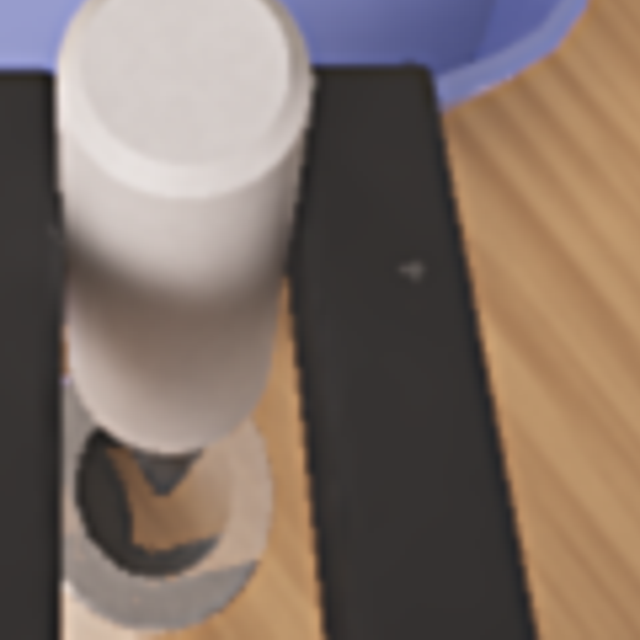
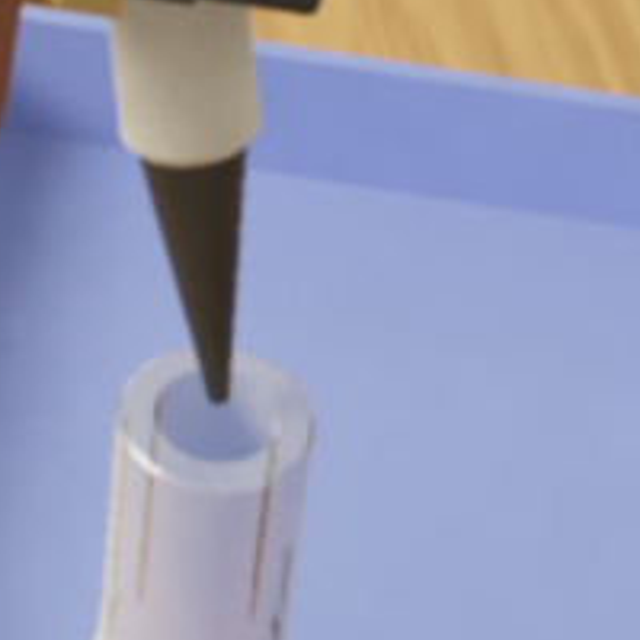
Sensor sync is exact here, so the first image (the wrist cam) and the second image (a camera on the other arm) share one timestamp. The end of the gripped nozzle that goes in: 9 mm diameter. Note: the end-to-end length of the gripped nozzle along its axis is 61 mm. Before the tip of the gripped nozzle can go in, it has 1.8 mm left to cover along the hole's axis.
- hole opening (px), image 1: (154, 487)
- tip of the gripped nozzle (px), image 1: (163, 481)
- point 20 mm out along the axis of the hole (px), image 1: (265, 450)
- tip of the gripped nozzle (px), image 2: (219, 399)
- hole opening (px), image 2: (216, 415)
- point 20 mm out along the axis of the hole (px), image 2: (234, 244)
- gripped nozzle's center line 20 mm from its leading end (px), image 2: (196, 182)
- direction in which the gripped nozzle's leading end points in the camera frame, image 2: [0.13, 0.91, 0.39]
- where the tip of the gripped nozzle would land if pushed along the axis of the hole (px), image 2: (217, 414)
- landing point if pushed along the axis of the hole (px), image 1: (154, 484)
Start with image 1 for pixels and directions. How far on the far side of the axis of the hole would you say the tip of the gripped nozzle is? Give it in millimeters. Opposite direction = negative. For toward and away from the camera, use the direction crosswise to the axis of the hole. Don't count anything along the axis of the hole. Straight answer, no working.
0
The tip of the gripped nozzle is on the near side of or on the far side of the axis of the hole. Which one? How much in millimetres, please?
0 mm
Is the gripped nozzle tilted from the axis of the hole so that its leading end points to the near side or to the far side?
far side
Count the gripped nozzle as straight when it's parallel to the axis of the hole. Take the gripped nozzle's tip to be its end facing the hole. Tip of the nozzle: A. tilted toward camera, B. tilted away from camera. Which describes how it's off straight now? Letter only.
B
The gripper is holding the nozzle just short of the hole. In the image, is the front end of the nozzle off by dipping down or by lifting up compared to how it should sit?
down
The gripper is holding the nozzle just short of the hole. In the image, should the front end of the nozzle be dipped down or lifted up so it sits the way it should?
up
